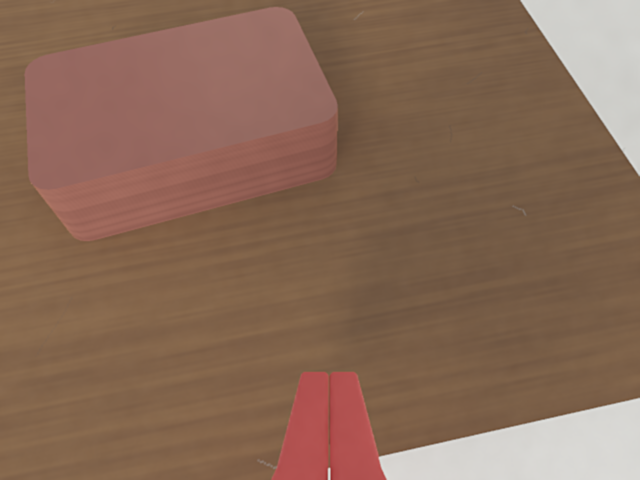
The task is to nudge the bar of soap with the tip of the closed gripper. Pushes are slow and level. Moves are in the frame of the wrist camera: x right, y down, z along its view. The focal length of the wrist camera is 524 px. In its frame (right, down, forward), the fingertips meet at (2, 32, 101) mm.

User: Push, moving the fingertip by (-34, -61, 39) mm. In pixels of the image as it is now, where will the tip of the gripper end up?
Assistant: (197, 129)

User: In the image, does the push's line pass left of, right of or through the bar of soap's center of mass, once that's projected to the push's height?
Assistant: Through it

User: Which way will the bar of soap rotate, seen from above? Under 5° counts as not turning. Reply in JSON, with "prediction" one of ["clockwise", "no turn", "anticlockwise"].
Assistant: {"prediction": "no turn"}

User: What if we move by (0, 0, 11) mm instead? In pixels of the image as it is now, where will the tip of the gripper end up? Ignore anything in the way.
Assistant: (328, 390)

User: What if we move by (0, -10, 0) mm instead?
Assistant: (329, 354)
